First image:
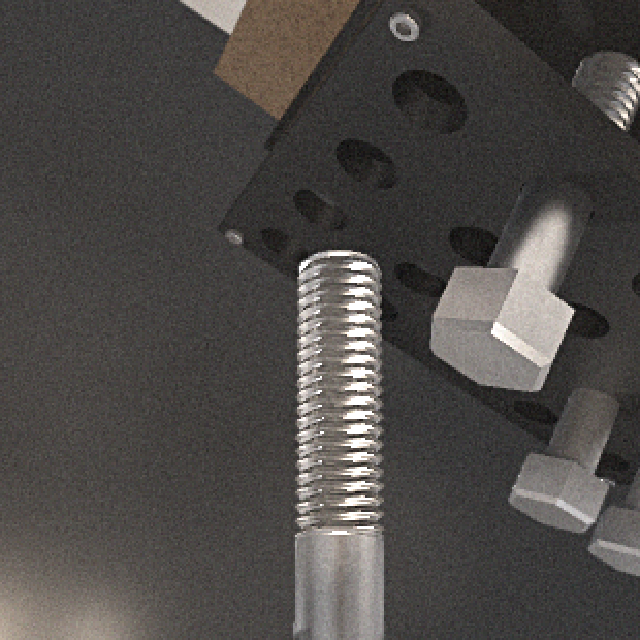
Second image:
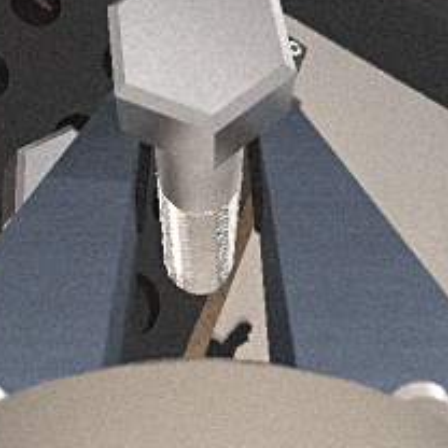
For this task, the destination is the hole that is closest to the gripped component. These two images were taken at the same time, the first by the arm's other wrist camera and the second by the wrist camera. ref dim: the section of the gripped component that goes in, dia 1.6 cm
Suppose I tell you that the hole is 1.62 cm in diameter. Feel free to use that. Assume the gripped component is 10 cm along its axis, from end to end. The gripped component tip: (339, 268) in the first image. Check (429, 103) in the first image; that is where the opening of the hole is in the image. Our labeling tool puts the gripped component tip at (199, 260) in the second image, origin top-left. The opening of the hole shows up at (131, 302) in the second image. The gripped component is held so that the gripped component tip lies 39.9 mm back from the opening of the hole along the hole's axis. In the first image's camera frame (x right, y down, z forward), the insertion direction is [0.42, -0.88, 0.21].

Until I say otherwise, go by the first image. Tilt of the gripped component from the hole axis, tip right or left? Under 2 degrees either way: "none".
Left
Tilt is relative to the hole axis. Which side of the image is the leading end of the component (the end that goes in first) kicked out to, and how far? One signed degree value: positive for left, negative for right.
25°
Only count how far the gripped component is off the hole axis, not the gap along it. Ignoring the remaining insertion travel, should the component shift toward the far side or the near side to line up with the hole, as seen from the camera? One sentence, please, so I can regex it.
It should shift toward the near side.
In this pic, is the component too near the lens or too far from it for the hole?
Too far
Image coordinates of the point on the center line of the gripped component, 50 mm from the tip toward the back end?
(339, 528)
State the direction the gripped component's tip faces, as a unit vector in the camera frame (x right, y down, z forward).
[0.00, -0.98, 0.21]
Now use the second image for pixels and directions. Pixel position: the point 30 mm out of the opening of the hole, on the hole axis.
(177, 274)
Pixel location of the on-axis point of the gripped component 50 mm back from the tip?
(199, 175)
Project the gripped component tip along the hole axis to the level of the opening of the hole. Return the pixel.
(136, 300)
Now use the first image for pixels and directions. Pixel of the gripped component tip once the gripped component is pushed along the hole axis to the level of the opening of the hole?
(423, 103)
